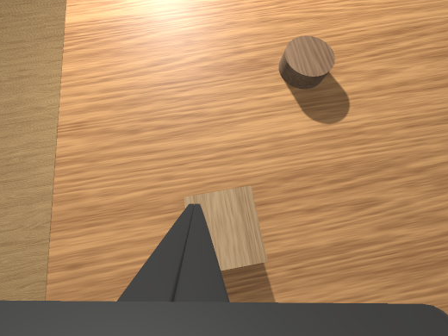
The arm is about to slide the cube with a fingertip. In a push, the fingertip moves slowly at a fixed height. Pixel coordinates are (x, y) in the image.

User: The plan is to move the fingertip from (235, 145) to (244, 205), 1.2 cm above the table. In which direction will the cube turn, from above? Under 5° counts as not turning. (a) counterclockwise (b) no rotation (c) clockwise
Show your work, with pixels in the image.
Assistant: In the image, it goes mostly down.
The center of mass is at (222, 226).
The push's line passes right of the center of mass.
Pushing down, right of the center of mass, turns it clockwise.
Answer: c
